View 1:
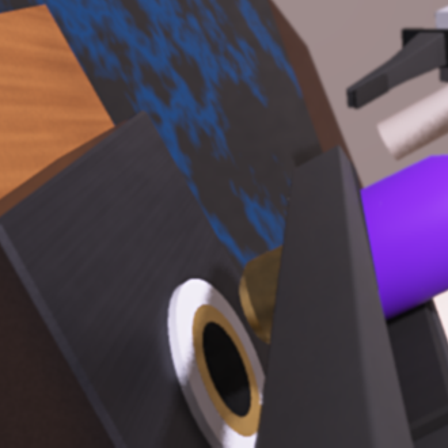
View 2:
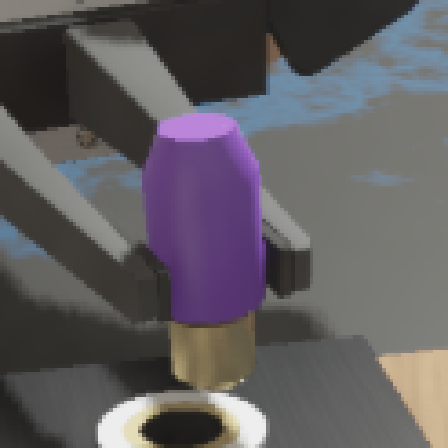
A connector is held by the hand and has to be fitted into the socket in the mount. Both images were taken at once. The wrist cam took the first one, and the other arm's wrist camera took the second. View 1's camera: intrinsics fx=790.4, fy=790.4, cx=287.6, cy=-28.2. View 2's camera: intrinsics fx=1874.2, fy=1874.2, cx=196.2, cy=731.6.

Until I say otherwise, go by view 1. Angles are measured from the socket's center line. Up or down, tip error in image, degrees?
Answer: Up 2°

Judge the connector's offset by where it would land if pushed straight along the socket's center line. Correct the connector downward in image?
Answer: Yes

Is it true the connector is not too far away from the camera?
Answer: Yes
